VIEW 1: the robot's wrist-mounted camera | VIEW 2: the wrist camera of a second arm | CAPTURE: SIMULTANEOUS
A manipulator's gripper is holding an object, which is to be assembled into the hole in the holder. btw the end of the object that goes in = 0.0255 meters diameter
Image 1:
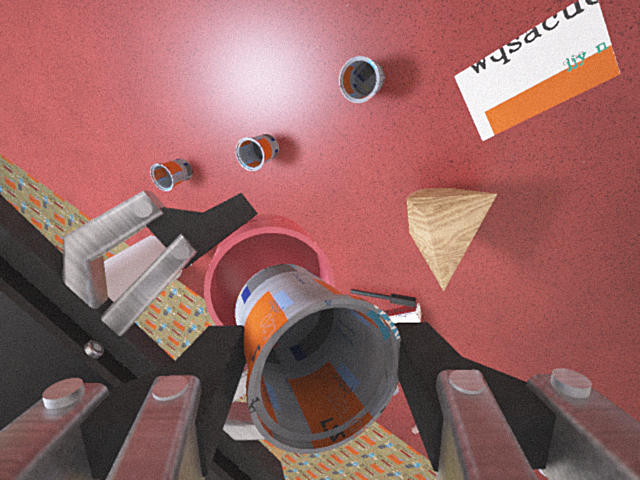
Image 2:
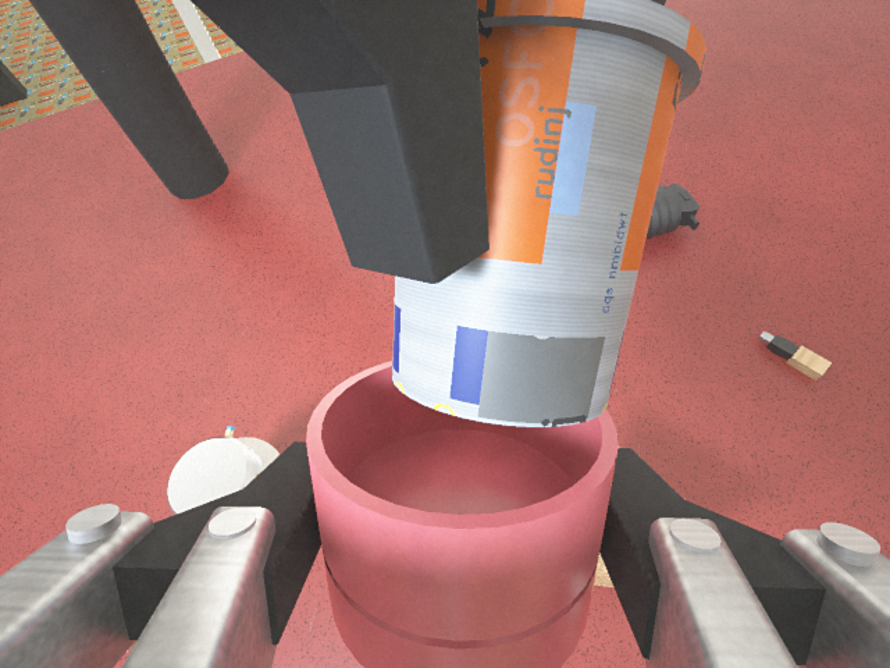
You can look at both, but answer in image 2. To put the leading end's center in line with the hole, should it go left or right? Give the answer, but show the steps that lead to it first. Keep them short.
Leading end at (497, 382), hole at (460, 413)
Gap along the axis ≈ 4.6 mm
Pushed straight in, it lands at (495, 414)
Its miss has a component of 35.2 px right
Scale that way ≈ 7.97 px/mm
Offset = 35.2 / 7.97 = 4.4 mm
=> Left
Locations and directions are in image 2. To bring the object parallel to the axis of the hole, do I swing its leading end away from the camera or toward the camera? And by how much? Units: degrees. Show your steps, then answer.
If it were straight, the object would be seen about 62° from end-on
It's seen about 72° from end-on
Its rear end leans 72 - 62 = 10° away from the camera, so its leading end points toward the camera
=> 10° away
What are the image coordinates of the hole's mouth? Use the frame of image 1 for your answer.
(271, 290)
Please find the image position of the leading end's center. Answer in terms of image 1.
(282, 308)
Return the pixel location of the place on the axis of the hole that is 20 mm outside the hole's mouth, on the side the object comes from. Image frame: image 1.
(276, 321)
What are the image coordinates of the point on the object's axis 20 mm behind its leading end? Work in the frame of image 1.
(305, 341)
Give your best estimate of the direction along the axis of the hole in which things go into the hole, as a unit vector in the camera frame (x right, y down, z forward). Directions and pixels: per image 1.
[-0.19, -0.22, 0.96]
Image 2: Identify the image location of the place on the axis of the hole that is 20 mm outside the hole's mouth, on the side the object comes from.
(462, 255)
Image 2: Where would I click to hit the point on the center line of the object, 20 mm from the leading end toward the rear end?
(519, 211)
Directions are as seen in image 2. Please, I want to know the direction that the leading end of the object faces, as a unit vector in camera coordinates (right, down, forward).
[-0.09, 0.97, 0.23]
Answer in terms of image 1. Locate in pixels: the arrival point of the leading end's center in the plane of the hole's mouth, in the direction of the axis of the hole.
(280, 301)
